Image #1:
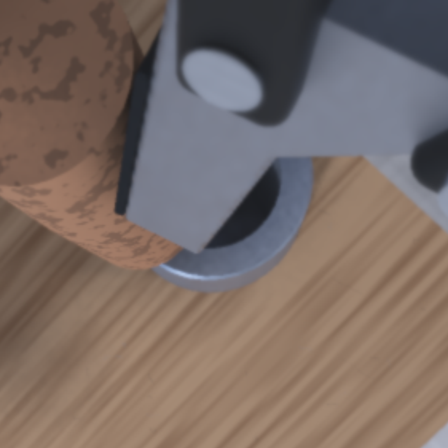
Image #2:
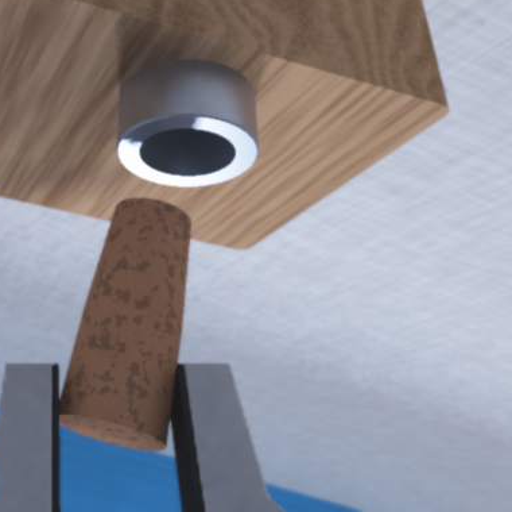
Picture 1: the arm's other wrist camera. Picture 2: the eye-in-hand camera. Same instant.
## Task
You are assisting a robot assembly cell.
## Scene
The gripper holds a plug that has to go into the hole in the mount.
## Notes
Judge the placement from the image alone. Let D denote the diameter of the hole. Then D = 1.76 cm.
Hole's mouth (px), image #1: (212, 180)
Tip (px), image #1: (141, 211)
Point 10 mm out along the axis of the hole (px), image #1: (211, 158)
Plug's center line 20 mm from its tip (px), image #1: (93, 154)
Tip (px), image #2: (152, 216)
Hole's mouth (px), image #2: (186, 153)
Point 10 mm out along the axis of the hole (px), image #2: (187, 203)
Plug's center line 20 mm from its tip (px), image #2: (132, 319)
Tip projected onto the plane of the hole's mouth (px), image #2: (153, 174)
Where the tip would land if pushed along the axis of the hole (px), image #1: (147, 226)

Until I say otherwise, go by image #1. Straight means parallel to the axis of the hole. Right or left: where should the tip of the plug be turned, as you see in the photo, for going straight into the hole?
left

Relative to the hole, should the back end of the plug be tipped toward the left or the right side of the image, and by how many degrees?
Toward the right side, 9 degrees

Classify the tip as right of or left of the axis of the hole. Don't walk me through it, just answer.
Left

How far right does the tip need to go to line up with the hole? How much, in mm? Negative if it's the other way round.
8.5

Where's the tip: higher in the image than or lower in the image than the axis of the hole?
Lower

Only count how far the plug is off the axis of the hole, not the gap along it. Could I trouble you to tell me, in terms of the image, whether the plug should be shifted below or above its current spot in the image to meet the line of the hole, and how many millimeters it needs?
Above, 5.7 mm

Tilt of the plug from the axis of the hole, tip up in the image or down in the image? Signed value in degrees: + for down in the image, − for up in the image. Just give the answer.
3
